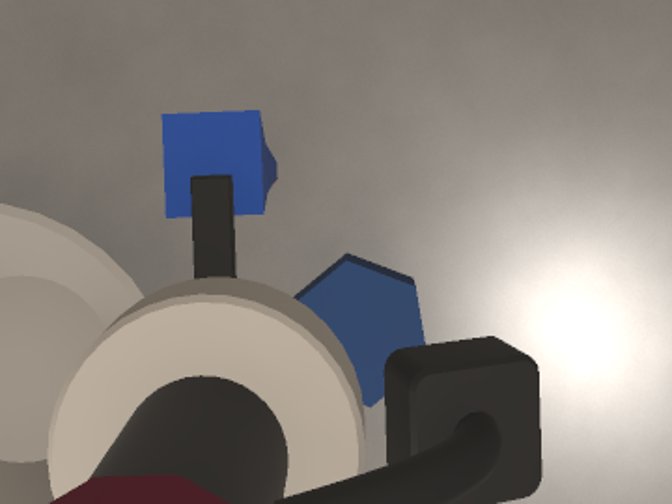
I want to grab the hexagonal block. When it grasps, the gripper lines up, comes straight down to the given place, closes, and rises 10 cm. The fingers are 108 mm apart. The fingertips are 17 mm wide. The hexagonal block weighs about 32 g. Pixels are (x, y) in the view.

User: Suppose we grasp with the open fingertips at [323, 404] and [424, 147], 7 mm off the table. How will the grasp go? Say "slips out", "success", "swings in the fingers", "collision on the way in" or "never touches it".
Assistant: success
